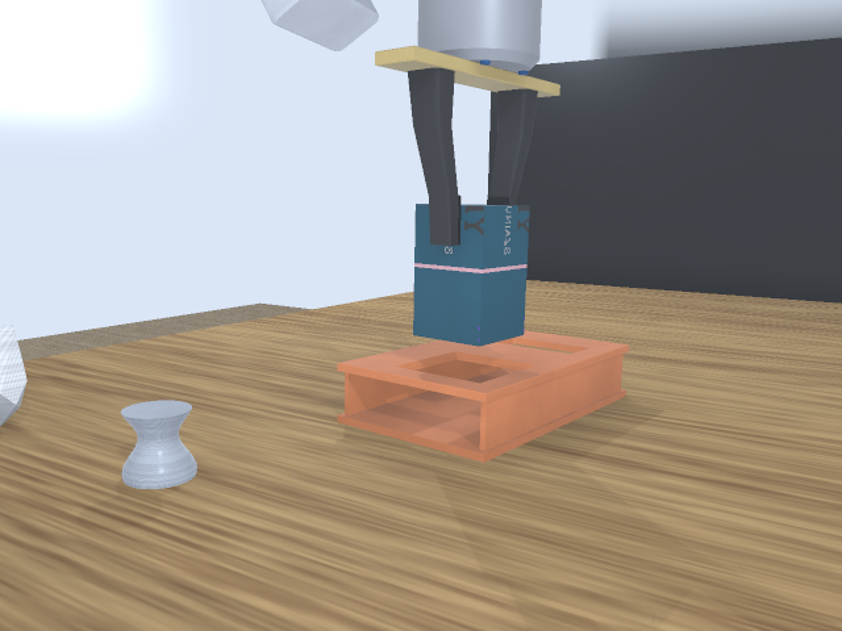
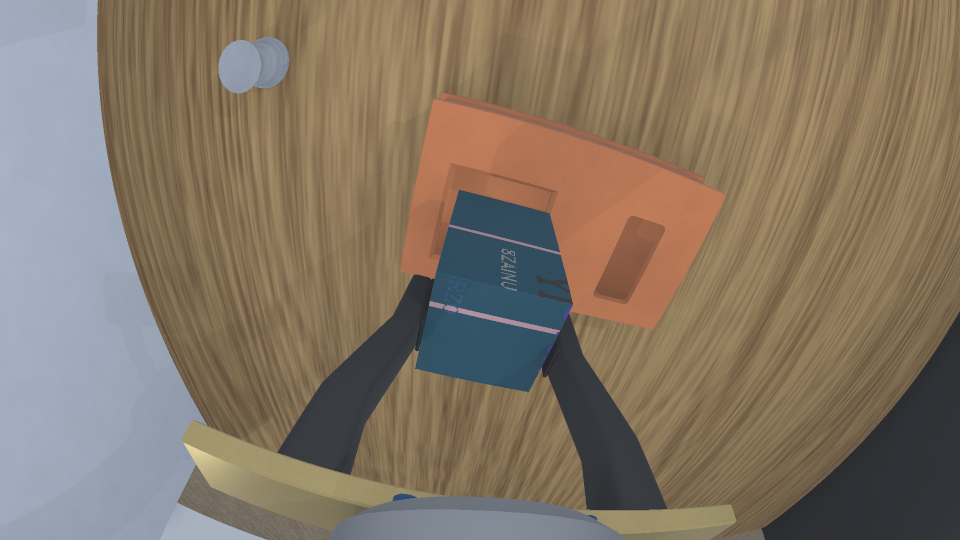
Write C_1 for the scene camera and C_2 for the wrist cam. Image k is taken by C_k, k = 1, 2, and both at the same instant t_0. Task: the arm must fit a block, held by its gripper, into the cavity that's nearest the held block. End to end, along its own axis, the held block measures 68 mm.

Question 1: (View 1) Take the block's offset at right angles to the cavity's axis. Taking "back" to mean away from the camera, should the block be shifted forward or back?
forward

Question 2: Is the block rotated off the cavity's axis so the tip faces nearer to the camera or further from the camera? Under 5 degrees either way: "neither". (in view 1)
neither

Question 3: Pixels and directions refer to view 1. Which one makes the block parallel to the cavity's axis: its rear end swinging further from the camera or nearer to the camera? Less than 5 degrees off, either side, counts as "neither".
neither

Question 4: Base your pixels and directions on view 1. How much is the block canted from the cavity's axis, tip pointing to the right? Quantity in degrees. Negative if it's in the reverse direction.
0

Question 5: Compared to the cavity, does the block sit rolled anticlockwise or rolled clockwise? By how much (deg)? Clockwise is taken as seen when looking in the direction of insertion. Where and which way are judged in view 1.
0 degrees
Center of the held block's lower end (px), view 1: (468, 335)
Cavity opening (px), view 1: (466, 365)
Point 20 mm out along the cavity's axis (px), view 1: (467, 328)
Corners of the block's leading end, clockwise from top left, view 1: (413, 335), (459, 325), (523, 335), (479, 346)
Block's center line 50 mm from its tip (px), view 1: (472, 240)
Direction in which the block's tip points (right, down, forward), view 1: [-0.02, 0.98, 0.19]
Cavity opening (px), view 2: (490, 225)
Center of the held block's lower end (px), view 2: (492, 241)
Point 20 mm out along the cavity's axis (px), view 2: (489, 244)
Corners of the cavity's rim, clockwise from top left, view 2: (453, 167), (553, 194), (523, 277), (433, 255)
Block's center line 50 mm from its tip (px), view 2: (489, 306)
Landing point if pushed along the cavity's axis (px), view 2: (493, 226)
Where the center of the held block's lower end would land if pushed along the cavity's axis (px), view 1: (468, 365)

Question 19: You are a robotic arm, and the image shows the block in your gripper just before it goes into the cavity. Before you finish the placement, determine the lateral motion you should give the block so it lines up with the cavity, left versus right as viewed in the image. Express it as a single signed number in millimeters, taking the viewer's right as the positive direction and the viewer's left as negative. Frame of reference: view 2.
-1.3 mm

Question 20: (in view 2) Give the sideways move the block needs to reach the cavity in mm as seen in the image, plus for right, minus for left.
-1.3 mm
